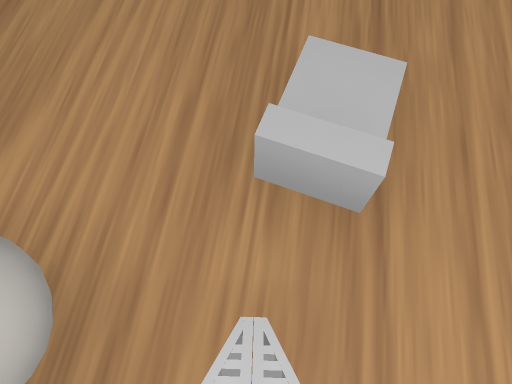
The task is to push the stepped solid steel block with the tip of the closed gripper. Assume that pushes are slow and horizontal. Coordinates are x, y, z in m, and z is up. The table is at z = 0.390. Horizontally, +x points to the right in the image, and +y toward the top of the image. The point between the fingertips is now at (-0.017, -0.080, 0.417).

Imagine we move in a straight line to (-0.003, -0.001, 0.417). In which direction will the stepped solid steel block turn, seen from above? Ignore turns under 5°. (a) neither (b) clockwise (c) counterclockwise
b
